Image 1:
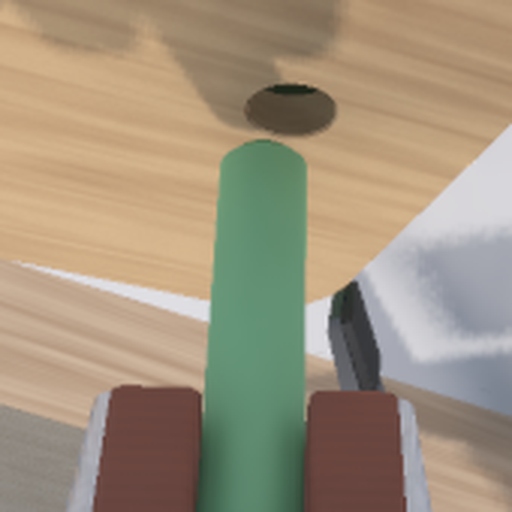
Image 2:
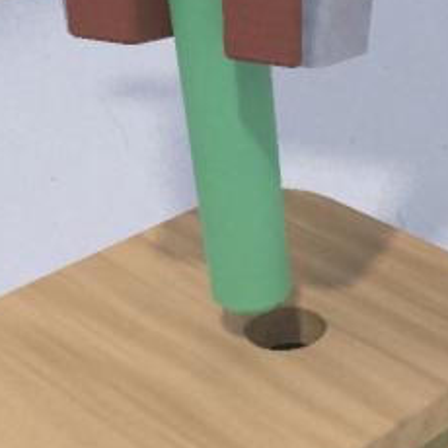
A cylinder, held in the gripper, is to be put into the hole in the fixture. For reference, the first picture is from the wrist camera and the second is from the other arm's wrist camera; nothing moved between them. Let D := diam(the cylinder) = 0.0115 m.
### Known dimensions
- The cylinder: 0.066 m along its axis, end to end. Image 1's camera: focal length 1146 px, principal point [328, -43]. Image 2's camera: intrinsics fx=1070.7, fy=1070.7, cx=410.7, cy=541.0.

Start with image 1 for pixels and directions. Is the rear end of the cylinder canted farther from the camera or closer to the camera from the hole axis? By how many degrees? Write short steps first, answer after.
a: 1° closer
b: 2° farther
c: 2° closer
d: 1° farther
Tip at [264, 157]
30 mm back along its center line: [255, 377]
If it were straight, that would be at [254, 381]
The difference has a component of 3.8 px closer to the camera
At about 3.52 px/mm, that's 3.8 / 3.52 = 1.1 mm
Its rear end leans asin(1.1 / 30) = 2° that way, so its tip points farther from the camera
Answer: c

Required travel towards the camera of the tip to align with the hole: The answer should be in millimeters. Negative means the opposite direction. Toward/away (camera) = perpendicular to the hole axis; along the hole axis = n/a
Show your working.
Image 1: tip at [264, 157], hole at [291, 112]
Image 2: tip at [252, 300], hole at [286, 326]
Let g be the gap along the axis, d the offset away from image 1's camera, and s the offset to the right in image 1
s ≈ -3.5 mm
In image 1 it looks 6.0 mm out along the axis: 0.82 g + 0.57 d + 0.01 s = 6.0
In image 2 it looks 4.2 mm out along the axis: 0.84 g - 0.47 d - 0.27 s = 4.2
Solving: g = 5.4 mm, d = 2.8 mm
Answer: 2.8
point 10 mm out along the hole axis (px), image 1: [290, 177]
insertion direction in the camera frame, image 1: [0.00, -0.74, 0.67]
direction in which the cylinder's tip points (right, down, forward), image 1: [-0.01, -0.71, 0.70]
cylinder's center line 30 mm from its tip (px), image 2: [227, 91]
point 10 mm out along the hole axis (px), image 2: [279, 267]
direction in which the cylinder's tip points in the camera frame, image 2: [0.00, 0.74, 0.68]
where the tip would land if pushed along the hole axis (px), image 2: [256, 332]
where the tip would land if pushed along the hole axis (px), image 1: [265, 123]
